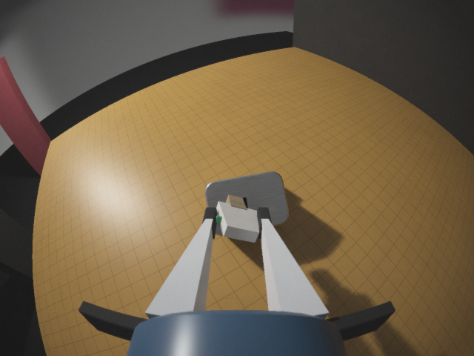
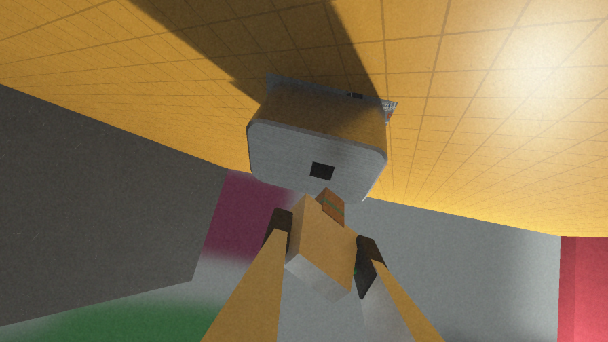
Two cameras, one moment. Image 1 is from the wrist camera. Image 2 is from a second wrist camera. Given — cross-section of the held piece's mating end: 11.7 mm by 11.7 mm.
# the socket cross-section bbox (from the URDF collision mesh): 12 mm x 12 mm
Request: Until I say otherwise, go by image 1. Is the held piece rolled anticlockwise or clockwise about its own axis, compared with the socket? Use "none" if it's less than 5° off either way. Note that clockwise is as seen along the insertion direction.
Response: clockwise

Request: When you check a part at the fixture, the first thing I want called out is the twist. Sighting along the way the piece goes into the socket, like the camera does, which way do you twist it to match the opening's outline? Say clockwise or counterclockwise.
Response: counterclockwise

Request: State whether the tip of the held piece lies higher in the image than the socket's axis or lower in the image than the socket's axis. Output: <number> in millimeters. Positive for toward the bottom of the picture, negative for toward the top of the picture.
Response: -2.8

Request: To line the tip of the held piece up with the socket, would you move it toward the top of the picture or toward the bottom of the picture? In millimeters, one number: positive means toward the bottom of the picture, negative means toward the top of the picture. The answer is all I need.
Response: 2.8
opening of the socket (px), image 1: (240, 205)
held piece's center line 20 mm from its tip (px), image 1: (235, 212)

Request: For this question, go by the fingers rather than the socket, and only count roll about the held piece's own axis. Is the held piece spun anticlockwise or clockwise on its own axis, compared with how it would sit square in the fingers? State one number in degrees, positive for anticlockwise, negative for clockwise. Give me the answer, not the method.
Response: -18
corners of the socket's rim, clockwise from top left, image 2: (312, 161), (335, 166), (330, 180), (309, 175)
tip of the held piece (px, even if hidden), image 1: (232, 201)
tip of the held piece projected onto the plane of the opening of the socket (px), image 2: (331, 178)
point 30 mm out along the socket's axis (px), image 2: (310, 220)

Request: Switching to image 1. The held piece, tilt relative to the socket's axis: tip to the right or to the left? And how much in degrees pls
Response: 6° left

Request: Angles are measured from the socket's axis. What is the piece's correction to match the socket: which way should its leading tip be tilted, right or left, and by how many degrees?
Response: Right, 6 degrees
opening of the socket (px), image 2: (321, 171)

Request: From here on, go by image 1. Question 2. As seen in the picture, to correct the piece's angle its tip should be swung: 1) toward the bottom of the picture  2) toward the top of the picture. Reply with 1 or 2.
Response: 1
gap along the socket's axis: 13.9 mm
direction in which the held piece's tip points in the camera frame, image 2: [0.16, -0.36, 0.92]
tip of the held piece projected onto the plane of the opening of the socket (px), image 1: (232, 201)
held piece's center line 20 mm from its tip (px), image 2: (324, 222)
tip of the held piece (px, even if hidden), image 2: (327, 199)
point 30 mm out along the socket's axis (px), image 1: (242, 204)
